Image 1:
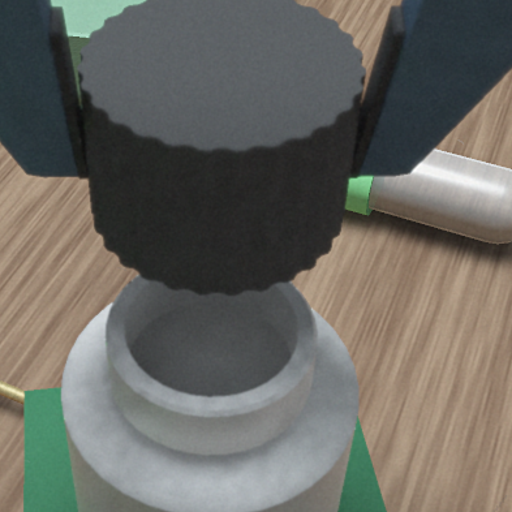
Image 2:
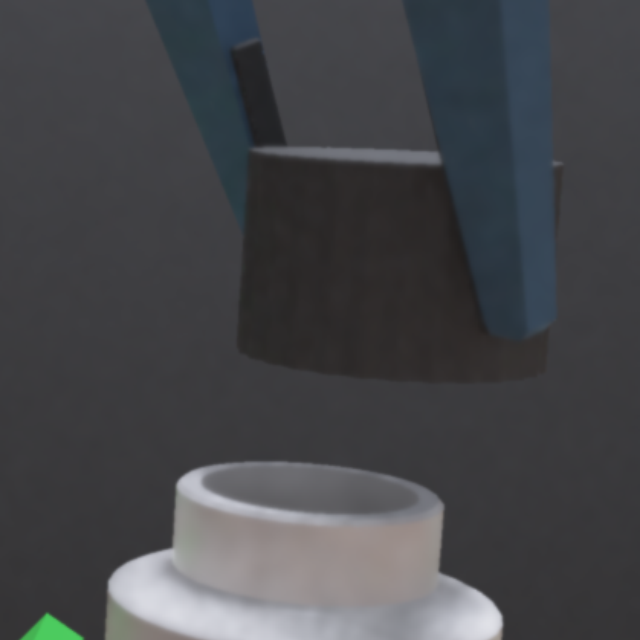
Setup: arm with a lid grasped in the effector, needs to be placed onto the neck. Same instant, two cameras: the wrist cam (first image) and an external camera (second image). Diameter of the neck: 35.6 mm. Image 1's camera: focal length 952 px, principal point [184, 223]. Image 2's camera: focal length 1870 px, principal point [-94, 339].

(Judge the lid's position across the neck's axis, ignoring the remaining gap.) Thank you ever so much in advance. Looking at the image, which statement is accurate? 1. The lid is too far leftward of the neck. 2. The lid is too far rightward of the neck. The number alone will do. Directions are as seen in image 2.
2
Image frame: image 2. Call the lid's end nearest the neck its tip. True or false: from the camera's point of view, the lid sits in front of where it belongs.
False
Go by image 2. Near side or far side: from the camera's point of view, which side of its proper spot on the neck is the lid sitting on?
Far side
